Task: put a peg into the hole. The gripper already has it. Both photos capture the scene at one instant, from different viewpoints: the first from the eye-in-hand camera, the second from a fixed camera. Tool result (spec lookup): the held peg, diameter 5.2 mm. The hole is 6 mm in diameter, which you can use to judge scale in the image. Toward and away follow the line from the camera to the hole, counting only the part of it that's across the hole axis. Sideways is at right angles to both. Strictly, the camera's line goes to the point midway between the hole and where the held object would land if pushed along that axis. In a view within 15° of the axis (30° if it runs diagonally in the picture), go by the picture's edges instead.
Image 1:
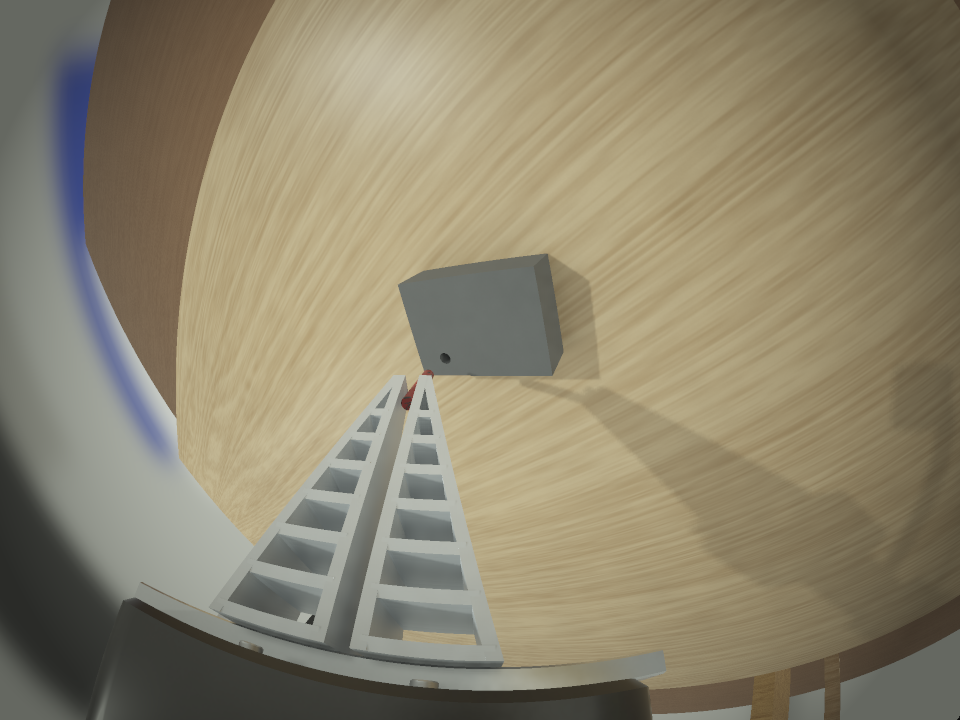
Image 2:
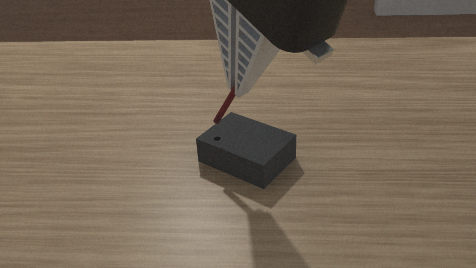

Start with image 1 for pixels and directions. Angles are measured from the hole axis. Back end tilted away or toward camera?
toward
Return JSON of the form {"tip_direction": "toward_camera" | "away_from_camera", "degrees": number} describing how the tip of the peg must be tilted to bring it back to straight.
{"tip_direction": "toward_camera", "degrees": 29}
